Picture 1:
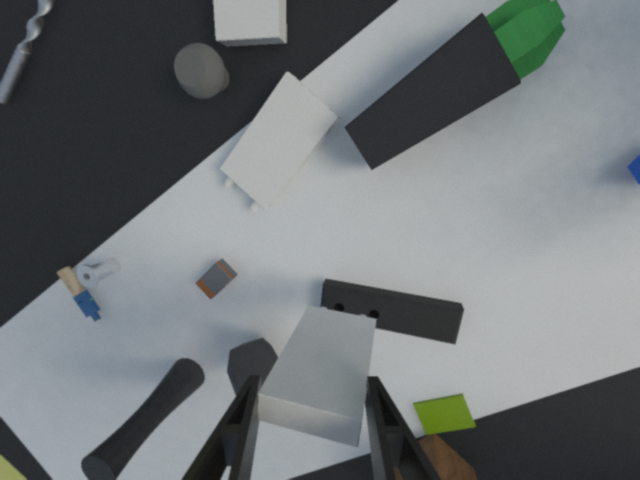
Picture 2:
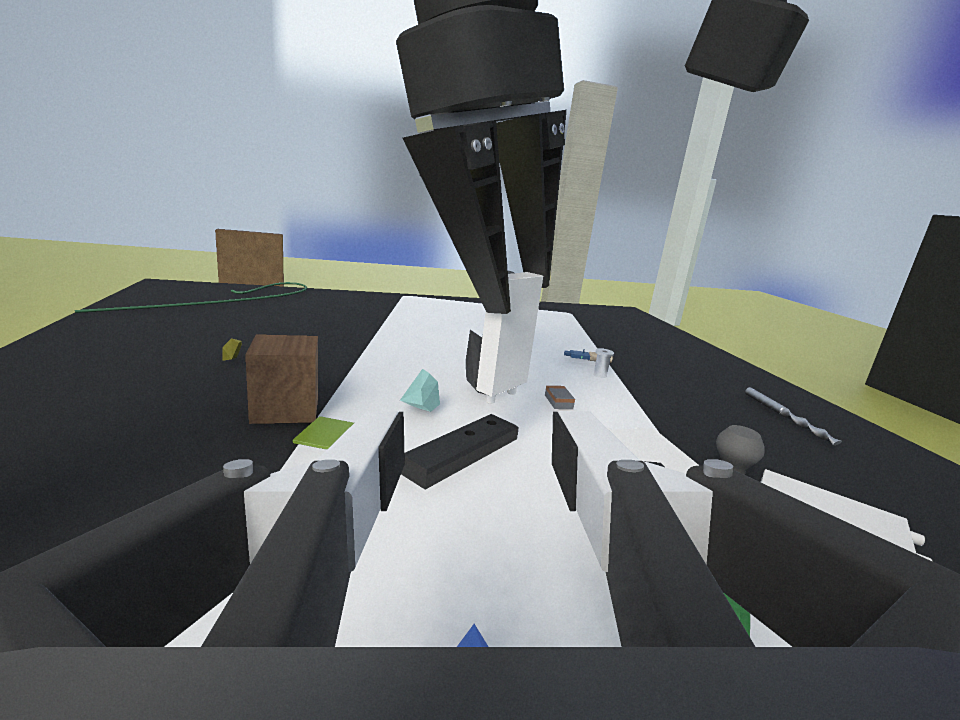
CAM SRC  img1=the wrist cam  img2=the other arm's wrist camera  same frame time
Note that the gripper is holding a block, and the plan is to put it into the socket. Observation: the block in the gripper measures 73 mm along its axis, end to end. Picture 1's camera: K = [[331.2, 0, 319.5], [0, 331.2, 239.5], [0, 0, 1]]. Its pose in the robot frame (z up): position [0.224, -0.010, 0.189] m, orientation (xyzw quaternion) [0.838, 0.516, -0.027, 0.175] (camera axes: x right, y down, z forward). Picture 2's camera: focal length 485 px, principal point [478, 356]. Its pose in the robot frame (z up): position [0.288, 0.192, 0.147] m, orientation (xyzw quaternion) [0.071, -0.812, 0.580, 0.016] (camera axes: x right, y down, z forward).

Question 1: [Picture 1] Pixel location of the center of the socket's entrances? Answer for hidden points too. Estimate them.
[356, 311]

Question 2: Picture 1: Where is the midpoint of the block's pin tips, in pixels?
[342, 314]

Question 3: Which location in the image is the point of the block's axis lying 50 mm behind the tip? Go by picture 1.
[322, 375]

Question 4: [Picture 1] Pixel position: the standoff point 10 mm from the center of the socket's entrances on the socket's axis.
[354, 319]

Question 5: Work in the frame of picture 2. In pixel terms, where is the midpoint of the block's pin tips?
[501, 397]

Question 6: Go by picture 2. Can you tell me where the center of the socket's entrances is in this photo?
[480, 427]

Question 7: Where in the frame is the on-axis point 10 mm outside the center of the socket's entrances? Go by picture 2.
[482, 412]

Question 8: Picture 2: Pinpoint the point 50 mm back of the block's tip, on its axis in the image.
[512, 315]

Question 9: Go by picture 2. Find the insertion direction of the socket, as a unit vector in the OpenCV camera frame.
[-0.11, 0.94, 0.33]

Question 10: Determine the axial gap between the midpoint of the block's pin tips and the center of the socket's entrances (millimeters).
21 mm

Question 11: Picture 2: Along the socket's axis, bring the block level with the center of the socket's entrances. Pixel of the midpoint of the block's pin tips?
[496, 429]

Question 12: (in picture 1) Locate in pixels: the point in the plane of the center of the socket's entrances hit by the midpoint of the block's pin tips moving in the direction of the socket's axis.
[348, 297]

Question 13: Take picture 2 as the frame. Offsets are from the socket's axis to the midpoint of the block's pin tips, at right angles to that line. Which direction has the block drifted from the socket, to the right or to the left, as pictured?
It has drifted to the right.

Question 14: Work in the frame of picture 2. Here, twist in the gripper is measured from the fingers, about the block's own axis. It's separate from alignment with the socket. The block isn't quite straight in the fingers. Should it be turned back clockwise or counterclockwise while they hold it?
It should be turned back counterclockwise, 5 degrees.

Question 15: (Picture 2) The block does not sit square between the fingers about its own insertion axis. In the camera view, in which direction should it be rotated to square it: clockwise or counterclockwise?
Counterclockwise

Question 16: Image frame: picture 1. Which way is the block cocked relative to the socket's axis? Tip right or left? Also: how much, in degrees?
0°
